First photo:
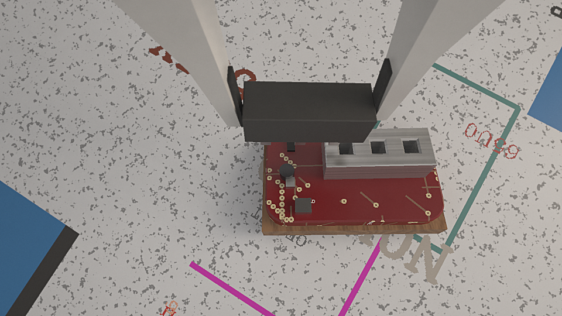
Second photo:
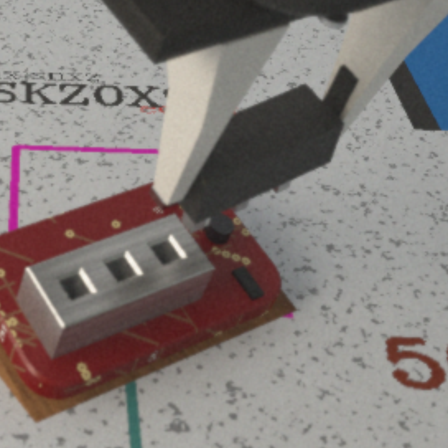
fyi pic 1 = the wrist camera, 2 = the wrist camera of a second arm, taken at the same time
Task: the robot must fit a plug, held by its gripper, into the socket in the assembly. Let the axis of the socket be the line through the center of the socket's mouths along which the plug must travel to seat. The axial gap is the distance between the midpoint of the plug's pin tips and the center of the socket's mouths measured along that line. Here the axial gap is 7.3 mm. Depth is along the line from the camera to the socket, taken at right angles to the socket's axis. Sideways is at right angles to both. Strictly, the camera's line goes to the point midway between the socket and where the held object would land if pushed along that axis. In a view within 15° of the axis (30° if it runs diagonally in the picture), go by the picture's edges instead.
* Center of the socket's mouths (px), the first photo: (378, 146)
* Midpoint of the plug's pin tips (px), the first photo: (299, 140)
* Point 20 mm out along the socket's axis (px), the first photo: (393, 116)
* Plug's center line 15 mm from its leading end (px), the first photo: (305, 118)
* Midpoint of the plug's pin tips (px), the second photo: (235, 204)
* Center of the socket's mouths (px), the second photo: (122, 267)
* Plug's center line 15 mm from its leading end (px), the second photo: (248, 161)
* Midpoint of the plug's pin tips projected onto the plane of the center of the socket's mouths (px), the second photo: (226, 224)
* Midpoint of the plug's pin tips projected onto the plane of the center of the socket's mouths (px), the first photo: (299, 150)
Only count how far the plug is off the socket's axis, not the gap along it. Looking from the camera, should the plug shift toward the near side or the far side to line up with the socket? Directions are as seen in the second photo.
Near side
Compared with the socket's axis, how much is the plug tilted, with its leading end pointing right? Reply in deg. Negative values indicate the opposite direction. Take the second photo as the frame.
+5
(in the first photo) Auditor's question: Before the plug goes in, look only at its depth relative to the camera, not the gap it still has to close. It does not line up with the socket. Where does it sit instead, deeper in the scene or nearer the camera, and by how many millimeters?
Nearer the camera, 10 mm
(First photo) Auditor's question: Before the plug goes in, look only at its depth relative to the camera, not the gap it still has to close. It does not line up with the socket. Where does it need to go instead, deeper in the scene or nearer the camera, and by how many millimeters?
Deeper in the scene, 10 mm
